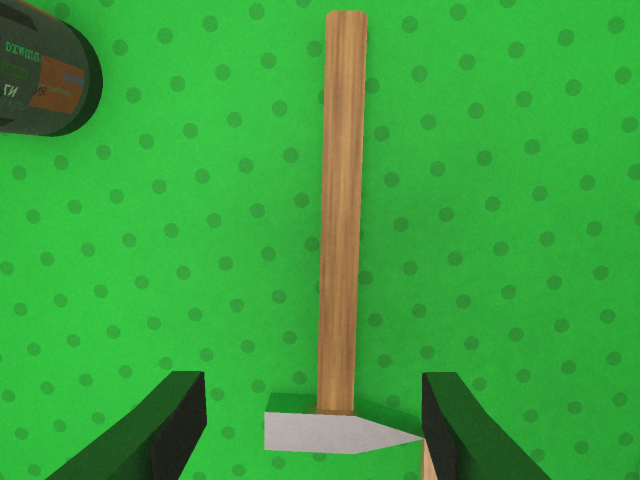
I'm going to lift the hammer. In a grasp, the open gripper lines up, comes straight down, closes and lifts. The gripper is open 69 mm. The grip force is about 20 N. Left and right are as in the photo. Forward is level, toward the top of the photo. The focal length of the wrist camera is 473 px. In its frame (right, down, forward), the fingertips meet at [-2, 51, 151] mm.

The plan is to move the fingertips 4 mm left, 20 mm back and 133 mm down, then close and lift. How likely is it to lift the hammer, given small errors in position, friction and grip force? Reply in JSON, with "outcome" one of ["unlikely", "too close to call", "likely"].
{"outcome": "likely"}

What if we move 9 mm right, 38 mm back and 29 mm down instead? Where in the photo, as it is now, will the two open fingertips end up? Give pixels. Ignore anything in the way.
[252, 451] and [428, 453]

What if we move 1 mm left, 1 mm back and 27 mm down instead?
[223, 365] and [407, 366]

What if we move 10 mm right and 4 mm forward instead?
[235, 385] and [453, 386]

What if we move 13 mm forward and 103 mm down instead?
[259, 281] and [390, 281]

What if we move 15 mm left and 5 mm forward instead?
[158, 381] and [373, 382]
